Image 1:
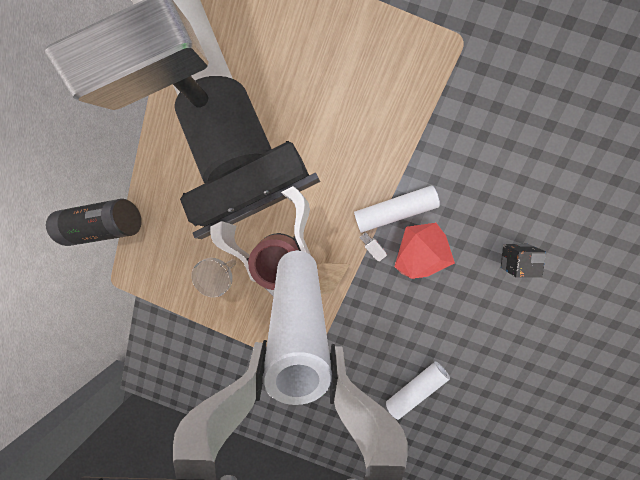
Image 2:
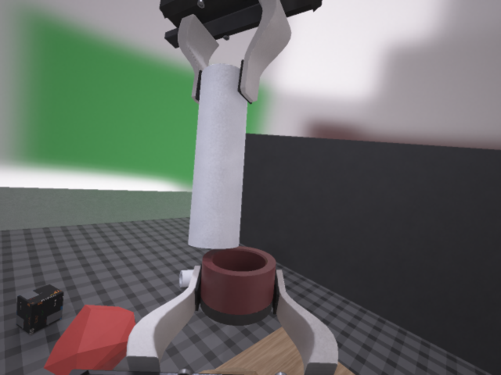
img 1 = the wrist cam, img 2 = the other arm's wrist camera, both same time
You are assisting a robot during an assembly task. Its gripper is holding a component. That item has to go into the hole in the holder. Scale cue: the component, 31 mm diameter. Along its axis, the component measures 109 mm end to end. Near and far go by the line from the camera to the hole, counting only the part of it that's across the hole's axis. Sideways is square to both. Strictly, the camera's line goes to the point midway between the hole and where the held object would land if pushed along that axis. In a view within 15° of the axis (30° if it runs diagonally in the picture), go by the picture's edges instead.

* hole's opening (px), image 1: (274, 265)
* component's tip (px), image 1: (297, 268)
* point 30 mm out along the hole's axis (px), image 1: (267, 277)
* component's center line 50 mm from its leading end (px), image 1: (297, 304)
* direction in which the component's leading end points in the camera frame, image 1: [-0.07, -0.38, 0.92]
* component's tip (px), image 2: (213, 244)
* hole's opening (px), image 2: (239, 258)
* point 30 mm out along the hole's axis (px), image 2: (242, 208)
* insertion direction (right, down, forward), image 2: [-0.07, 0.99, 0.10]
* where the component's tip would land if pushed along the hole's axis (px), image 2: (213, 251)
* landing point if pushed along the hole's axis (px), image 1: (297, 266)

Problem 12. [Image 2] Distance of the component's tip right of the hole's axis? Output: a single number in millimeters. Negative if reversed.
-15.8

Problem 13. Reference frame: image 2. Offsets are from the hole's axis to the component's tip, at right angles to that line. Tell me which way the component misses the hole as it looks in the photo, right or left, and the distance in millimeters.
Left, 15.8 millimeters

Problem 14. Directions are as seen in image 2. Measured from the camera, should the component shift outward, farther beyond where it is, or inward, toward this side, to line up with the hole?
Inward

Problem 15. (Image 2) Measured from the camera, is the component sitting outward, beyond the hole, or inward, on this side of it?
Outward

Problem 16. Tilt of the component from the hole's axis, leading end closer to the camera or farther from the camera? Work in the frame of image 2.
closer

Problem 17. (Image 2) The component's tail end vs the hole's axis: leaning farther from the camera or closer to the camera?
farther

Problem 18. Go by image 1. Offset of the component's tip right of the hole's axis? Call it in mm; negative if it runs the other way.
17.7

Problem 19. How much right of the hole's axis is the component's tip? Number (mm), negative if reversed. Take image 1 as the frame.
17.7
